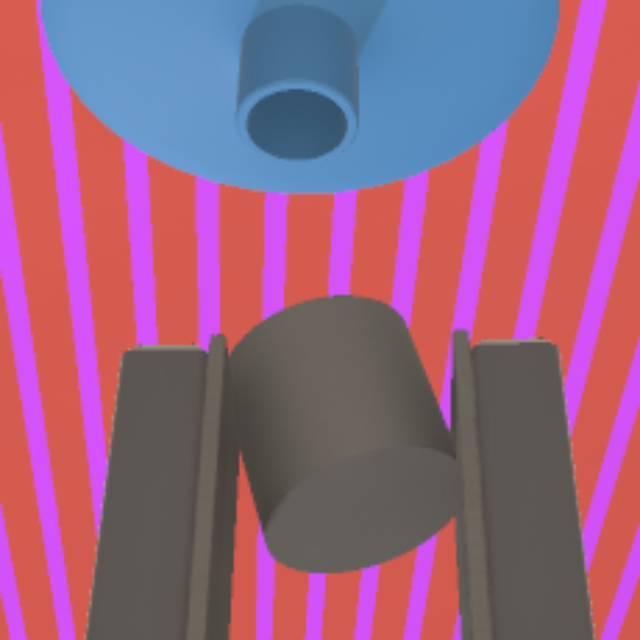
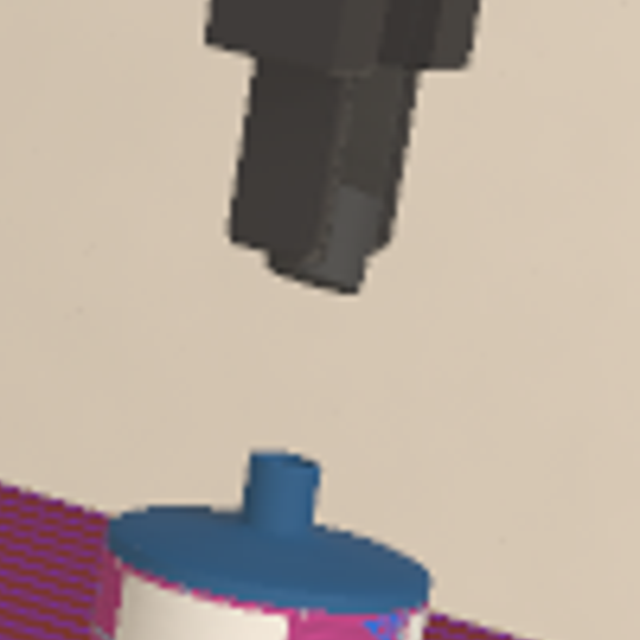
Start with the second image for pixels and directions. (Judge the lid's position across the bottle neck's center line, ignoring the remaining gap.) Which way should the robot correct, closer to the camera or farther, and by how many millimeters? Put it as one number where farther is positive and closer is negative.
-3.1 mm
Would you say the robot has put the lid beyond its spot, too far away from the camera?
Yes
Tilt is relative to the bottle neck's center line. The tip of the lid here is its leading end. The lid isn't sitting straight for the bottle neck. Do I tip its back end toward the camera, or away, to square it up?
Toward
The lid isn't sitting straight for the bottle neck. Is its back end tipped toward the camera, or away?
Away
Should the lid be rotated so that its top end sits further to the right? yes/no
no
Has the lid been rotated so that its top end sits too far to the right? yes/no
yes
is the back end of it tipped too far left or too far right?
right
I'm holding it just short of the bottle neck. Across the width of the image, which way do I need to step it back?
To the right.
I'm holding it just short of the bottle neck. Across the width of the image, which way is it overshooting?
To the left.
